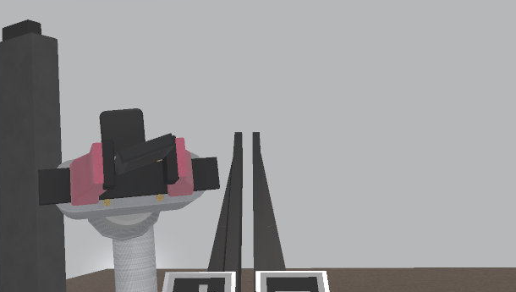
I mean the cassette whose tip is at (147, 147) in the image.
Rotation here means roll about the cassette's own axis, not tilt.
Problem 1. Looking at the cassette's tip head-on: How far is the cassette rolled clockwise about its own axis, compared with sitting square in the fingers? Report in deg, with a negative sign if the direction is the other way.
-16.1
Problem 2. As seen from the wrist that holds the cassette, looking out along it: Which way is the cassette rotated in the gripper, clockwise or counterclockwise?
Clockwise
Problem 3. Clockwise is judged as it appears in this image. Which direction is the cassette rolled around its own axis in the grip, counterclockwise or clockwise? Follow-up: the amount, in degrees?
Counterclockwise, 16.1°
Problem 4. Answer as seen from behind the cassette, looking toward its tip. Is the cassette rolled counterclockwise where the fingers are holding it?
No
